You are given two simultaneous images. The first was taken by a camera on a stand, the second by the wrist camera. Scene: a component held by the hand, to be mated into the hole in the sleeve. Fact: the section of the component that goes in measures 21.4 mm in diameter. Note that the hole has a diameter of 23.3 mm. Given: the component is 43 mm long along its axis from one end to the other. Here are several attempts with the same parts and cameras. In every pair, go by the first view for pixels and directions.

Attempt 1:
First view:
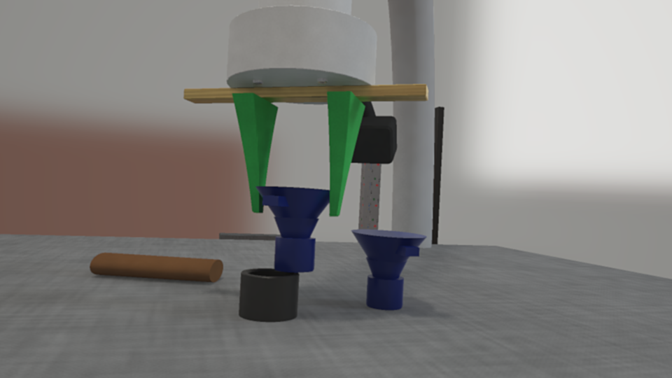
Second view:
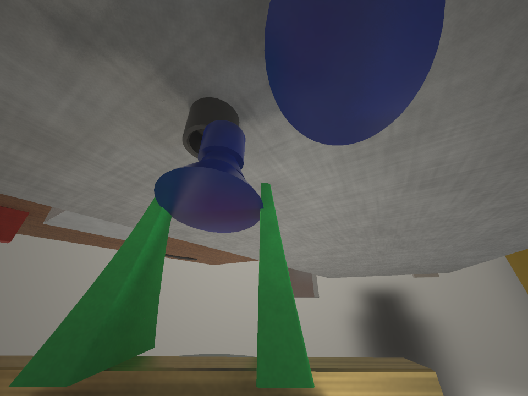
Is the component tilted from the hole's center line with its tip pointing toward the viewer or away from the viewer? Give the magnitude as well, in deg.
Toward, 2°
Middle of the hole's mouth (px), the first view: (270, 272)
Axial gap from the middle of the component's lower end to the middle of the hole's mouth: 1.0 mm

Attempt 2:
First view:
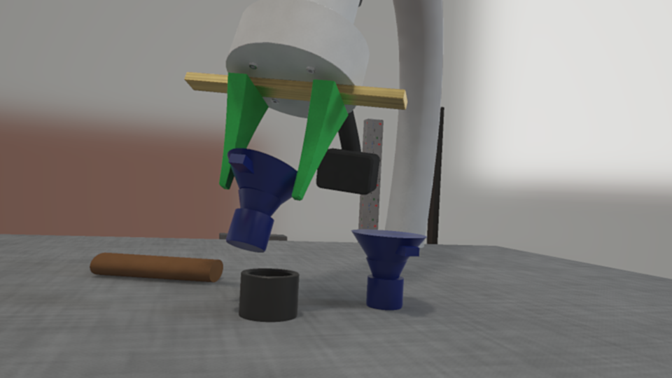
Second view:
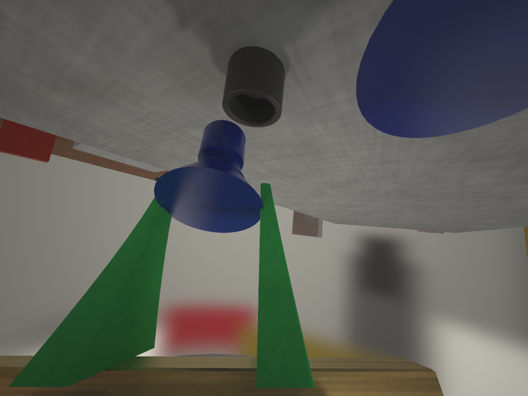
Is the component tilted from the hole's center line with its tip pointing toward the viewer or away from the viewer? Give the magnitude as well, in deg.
Toward, 17°
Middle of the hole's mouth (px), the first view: (270, 272)
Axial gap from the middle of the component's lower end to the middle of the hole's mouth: 12.7 mm

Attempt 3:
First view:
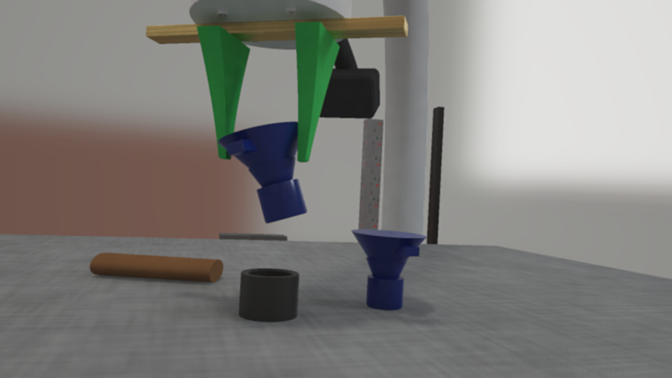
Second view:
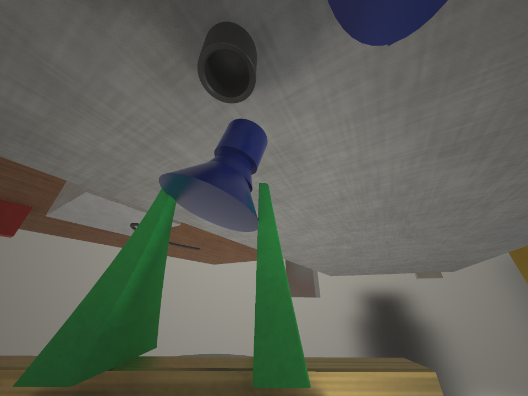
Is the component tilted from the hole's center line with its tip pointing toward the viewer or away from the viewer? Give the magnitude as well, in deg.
Toward, 3°
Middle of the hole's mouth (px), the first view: (270, 272)
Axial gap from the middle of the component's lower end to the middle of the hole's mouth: 29.2 mm
